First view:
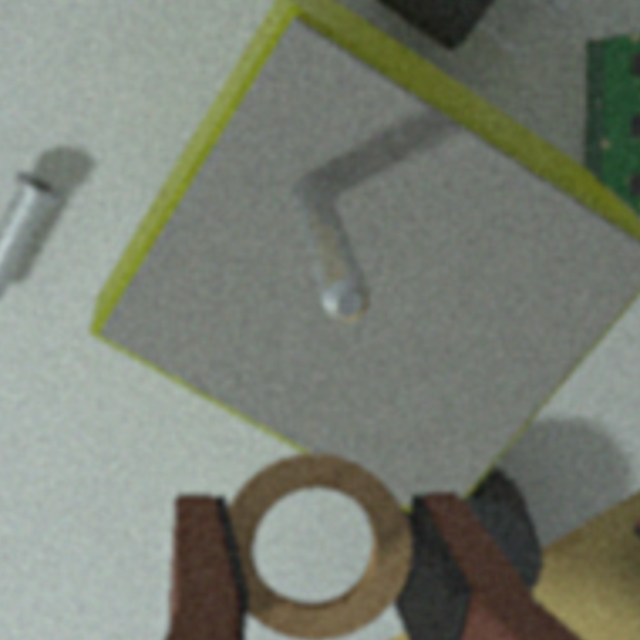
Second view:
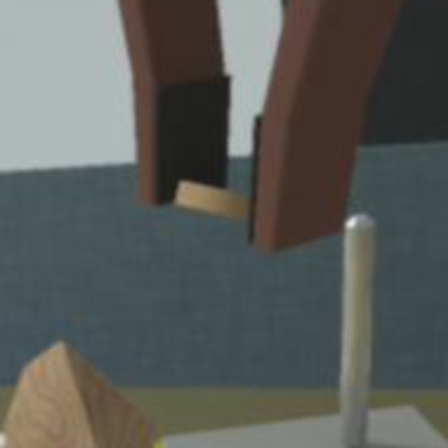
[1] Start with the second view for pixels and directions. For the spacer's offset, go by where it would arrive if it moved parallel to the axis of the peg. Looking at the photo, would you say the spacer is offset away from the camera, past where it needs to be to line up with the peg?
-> No
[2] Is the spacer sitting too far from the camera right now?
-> No
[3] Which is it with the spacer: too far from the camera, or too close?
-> Too close to the camera, 23 mm.
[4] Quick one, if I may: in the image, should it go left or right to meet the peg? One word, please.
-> right
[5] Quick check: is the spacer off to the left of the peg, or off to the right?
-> It's off to the left.
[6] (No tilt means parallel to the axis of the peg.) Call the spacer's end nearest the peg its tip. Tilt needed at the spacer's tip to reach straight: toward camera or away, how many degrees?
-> Away, 15°
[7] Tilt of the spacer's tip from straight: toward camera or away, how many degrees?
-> Toward, 15°
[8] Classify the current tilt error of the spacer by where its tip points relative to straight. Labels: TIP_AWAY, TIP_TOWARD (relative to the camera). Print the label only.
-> TIP_TOWARD
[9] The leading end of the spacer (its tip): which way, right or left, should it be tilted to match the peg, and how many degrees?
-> Right, 15°
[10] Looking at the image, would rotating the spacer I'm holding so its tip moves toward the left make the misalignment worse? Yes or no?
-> Yes
